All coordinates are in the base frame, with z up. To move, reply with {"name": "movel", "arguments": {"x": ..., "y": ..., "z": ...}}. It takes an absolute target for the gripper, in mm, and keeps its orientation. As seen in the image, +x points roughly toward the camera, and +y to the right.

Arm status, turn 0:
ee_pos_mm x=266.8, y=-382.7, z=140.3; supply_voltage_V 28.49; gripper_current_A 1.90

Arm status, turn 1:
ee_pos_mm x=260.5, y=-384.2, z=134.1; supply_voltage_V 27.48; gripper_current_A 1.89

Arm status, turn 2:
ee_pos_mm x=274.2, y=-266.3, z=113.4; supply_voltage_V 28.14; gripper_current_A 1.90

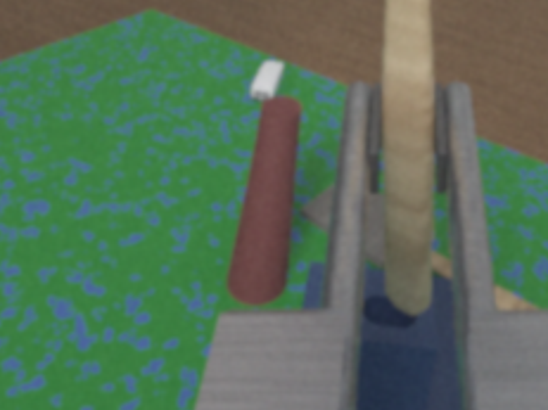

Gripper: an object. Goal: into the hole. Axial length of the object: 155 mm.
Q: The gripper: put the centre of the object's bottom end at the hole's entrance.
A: {"name": "movel", "arguments": {"x": 272.7, "y": -269.9, "z": 109.8}}
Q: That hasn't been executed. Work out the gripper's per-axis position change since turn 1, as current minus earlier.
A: x=13.7, y=117.9, z=-20.7
